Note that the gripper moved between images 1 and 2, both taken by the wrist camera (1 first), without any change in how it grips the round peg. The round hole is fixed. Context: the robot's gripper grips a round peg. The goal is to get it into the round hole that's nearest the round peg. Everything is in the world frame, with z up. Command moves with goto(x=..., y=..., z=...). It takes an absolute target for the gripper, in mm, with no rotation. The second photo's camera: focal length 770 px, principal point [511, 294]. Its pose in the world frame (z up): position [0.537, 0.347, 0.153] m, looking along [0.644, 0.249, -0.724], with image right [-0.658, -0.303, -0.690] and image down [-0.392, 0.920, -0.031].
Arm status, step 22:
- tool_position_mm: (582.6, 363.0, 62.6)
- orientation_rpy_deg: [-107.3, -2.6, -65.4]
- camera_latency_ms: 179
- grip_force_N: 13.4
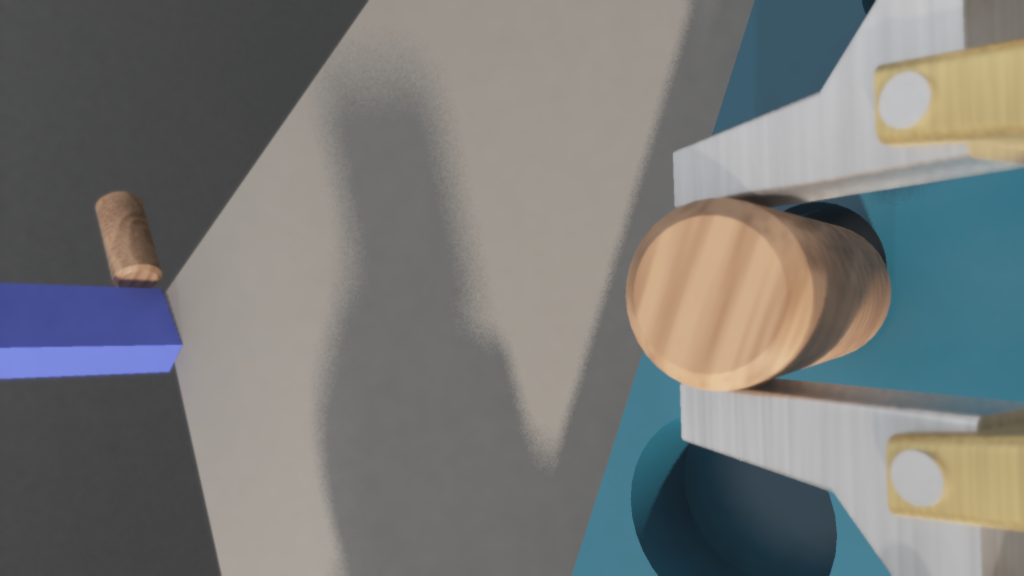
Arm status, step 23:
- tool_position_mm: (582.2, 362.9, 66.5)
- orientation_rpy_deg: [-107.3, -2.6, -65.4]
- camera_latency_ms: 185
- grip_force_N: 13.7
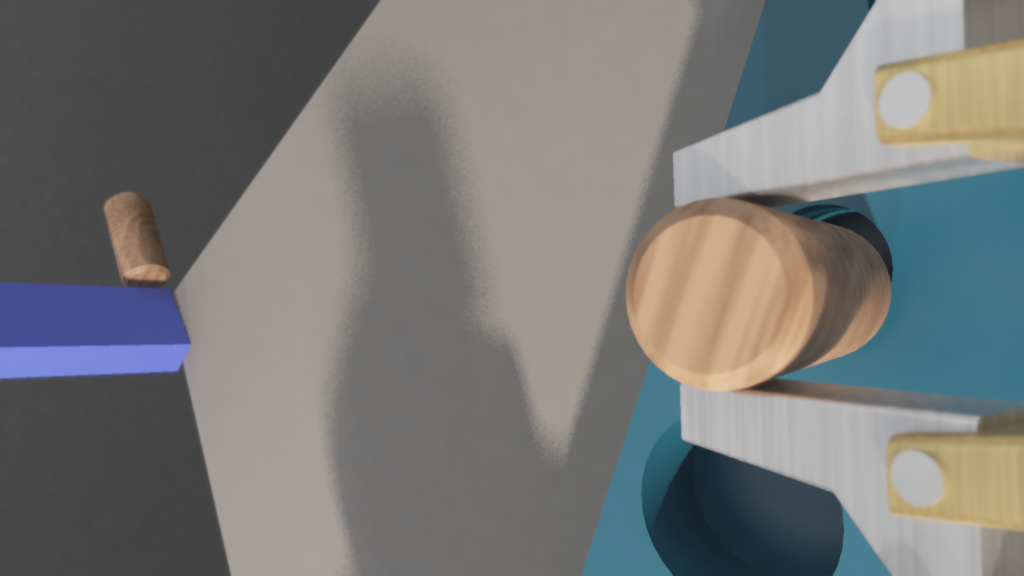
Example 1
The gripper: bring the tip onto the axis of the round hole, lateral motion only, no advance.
goto(x=584.6, y=360.2, z=66.7)
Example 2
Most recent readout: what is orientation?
[-107.3, -2.6, -65.4]
